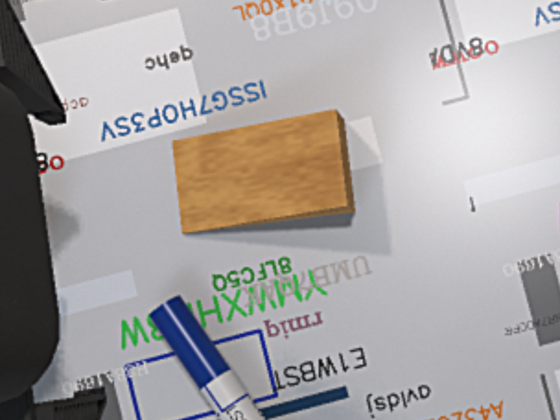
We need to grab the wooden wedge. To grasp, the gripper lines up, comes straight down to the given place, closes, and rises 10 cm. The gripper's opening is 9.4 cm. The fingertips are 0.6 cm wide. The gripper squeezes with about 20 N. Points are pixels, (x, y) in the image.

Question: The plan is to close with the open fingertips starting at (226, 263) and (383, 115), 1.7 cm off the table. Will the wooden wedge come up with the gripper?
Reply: No.
